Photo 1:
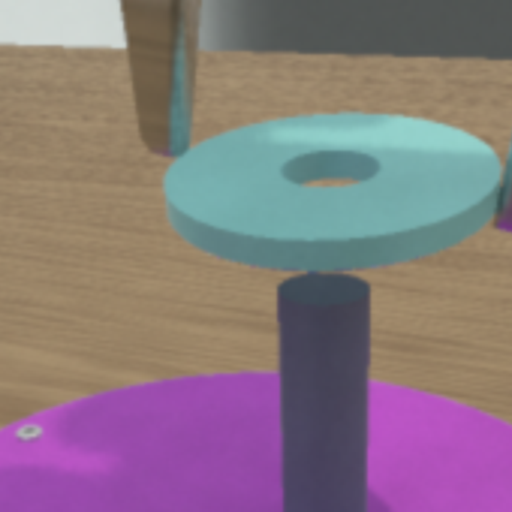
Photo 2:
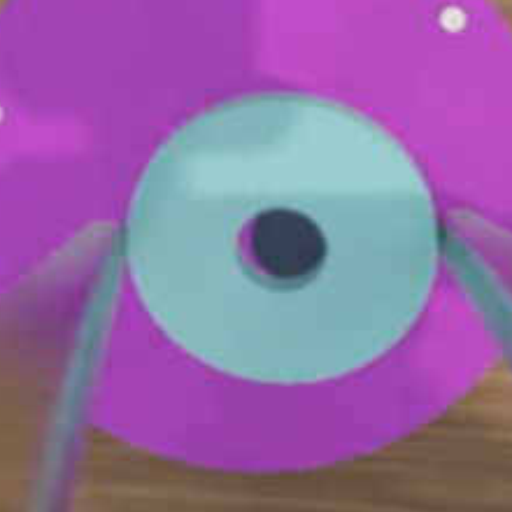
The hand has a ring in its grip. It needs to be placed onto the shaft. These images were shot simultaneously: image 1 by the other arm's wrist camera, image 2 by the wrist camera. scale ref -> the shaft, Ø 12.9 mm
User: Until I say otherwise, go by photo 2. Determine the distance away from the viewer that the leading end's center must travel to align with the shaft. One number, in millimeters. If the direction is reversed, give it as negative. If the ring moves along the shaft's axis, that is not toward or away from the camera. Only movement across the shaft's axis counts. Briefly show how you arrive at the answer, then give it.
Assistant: Photo 2: leading end at (282, 238), shaft at (290, 242)
Photo 1: leading end at (331, 197), shaft at (323, 287)
Let g be the gap along the axis, d the offset away from photo 2's camera, and s the offset to the right in photo 2
s ≈ -1.3 mm
In photo 2 it looks -0.3 mm out along the axis: 0.31 g + 0.95 d + 0.01 s = -0.3
In photo 1 it looks 12.2 mm out along the axis: 0.94 g - 0.3 d - 0.19 s = 12.2
Solving: g = 11.4 mm, d = -4.0 mm
Answer: 4.0
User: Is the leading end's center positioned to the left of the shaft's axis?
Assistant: yes
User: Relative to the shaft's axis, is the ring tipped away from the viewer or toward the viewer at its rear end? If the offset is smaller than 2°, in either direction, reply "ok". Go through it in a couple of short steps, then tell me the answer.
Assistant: If it were straight, the ring would be seen about 18° from end-on
It's seen about 25° from end-on
Its rear end leans 25 - 18 = 7° away from the viewer, so its leading end points toward the viewer
Answer: away
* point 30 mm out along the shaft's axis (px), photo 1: (322, 59)
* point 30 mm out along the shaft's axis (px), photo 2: (273, 310)
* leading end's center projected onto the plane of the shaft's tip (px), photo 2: (288, 216)
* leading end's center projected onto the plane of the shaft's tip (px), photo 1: (331, 277)
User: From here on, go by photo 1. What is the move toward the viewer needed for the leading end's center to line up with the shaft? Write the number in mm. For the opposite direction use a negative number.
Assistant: 4.1
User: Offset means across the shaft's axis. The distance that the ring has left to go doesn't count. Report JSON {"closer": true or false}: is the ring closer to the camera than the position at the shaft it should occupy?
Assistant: {"closer": false}
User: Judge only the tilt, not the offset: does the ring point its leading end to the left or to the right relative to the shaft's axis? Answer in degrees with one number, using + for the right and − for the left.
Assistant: 2
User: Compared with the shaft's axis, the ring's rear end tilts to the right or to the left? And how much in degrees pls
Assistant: 2° left
